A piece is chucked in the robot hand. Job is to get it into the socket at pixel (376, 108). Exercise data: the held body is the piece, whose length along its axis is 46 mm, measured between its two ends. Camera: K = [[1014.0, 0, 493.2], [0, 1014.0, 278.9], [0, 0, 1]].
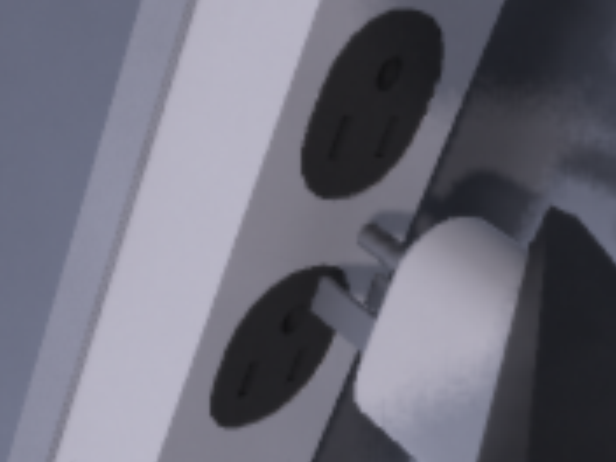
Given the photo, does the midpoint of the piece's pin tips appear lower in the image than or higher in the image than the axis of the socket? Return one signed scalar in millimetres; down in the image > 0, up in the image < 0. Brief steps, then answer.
Tip at [354, 263], socket at [376, 108]
Gap along the axis ≈ 4.6 mm
Pushed straight in, it lands at [335, 250]
Its miss has a component of 141.5 px down in the image
Scale that way ≈ 6.02 px/mm
Offset = 141.5 / 6.02 = 23.5 mm
Answer: 23.5
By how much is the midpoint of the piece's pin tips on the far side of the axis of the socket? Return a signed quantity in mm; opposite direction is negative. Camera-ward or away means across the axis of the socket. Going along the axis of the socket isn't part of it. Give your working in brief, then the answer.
Tip at [354, 263], socket at [376, 108]
Gap along the axis ≈ 4.6 mm
Pushed straight in, it lands at [335, 250]
Its miss has a component of 42.6 px farther from the camera
Scale that way ≈ 3.13 px/mm
Offset = 42.6 / 3.13 = 13.6 mm
Answer: 13.6
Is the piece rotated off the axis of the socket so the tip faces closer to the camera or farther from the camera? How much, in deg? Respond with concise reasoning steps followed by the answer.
If it were straight, the piece would be seen about 62° from end-on
It's seen about 53° from end-on
Its rear end leans 62 - 53 = 9° closer to the camera, so its tip points farther from the camera
Answer: 9° farther
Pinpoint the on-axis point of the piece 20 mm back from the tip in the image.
[433, 324]
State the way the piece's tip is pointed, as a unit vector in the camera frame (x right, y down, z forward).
[-0.70, -0.50, 0.51]
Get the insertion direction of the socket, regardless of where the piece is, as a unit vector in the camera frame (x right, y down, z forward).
[-0.78, -0.51, 0.36]
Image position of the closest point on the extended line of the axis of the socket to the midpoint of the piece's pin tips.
[397, 121]
